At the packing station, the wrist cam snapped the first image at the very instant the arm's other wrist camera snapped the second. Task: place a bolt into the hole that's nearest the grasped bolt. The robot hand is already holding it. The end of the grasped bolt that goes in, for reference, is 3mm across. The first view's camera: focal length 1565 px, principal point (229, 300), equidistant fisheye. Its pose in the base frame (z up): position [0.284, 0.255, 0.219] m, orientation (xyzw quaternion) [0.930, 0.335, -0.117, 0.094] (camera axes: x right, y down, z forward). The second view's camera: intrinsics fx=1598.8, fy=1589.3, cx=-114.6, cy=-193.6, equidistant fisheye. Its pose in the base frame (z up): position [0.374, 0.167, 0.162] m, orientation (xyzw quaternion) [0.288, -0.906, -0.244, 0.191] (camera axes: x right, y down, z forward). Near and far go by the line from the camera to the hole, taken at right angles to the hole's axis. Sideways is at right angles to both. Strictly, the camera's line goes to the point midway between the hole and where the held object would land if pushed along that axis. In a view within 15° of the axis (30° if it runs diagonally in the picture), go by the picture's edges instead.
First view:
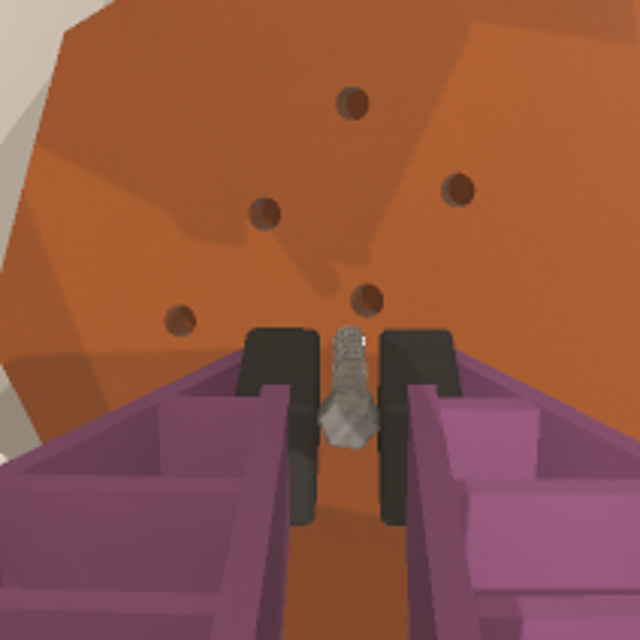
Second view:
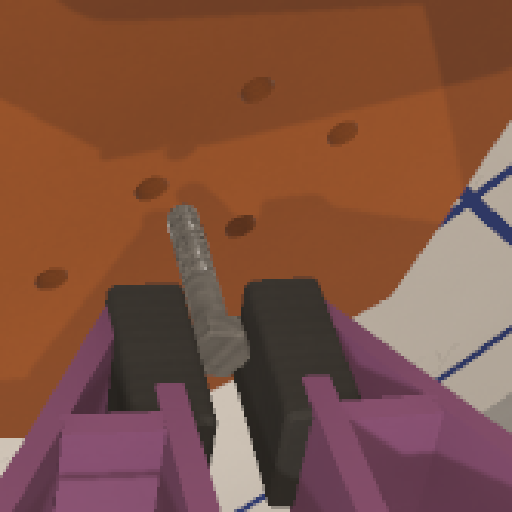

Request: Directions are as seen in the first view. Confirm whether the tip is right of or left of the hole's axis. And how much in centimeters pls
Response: Left, 0.04 cm
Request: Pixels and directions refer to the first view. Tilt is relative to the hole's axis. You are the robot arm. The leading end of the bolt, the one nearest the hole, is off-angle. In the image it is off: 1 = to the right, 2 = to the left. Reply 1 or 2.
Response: 2
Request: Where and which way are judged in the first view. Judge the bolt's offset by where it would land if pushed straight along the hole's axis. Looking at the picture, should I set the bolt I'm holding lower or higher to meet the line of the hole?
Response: higher
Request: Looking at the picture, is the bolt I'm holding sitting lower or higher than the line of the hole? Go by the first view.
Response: lower
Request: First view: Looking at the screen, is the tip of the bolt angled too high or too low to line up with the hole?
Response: Too high
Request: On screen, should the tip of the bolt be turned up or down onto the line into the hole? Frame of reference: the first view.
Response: down
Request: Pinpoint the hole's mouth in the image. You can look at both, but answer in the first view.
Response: (367, 300)
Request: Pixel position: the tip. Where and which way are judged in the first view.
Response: (349, 339)
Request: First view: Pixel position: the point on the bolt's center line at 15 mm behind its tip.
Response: (349, 403)
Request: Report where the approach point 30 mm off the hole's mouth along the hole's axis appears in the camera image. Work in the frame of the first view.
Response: (292, 337)
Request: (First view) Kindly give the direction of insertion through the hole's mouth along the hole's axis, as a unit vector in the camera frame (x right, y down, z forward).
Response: [0.28, -0.10, 0.96]
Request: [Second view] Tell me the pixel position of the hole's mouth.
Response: (151, 188)
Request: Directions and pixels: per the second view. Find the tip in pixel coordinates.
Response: (182, 217)
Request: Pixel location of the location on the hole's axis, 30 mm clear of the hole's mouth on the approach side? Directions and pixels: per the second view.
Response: (267, 451)
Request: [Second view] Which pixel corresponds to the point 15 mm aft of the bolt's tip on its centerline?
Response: (211, 322)
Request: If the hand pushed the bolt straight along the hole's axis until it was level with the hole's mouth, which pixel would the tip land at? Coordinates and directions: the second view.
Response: (158, 165)
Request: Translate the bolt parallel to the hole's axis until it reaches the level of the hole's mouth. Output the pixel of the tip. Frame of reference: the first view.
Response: (363, 331)
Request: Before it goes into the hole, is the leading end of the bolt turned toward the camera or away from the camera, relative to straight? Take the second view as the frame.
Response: away
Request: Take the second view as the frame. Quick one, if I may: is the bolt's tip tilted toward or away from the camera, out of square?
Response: Away
